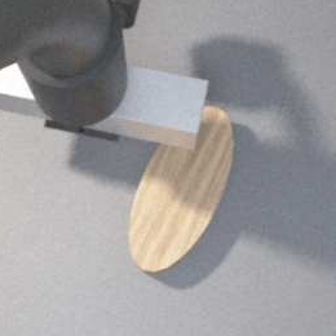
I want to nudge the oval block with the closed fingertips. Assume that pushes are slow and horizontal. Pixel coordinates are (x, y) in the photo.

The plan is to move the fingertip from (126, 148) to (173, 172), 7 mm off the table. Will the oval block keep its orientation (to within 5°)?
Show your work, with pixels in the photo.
In the photo, it goes mostly right.
The center of mass is at (180, 191).
The push's line passes above the center of mass.
Pushing right, above the center of mass, turns it clockwise.
Answer: No.
